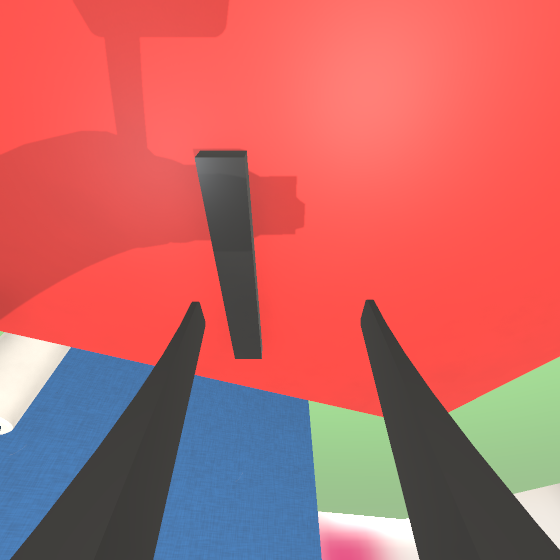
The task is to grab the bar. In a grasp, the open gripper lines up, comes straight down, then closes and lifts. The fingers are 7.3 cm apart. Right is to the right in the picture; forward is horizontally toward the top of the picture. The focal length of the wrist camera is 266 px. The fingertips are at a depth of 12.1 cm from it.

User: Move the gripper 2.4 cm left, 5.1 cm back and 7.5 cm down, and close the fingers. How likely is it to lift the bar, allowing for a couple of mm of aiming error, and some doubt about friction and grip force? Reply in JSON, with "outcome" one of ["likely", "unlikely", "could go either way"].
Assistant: {"outcome": "likely"}

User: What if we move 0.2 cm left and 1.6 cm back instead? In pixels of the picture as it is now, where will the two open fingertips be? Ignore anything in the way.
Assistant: (205, 334) and (353, 332)

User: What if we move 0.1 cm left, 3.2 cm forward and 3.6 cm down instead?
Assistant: (204, 212) and (356, 210)

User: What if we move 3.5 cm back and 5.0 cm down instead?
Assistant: (228, 292) and (334, 291)

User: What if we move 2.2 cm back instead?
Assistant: (210, 341) and (354, 339)
